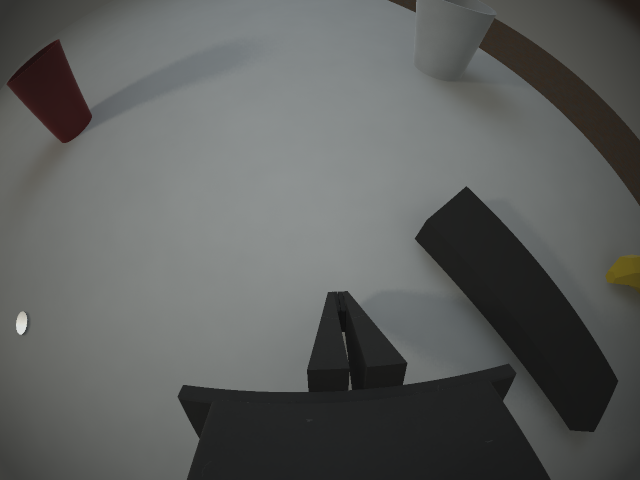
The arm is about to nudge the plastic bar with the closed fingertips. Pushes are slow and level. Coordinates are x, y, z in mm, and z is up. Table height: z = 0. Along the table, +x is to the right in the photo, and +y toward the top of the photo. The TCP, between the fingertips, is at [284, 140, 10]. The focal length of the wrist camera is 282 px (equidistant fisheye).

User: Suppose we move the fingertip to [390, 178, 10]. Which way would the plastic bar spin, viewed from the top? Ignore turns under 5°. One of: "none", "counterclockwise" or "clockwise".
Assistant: clockwise

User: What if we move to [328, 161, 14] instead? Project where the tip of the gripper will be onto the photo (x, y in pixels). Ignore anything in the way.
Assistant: [419, 258]

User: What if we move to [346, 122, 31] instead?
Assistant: [475, 322]
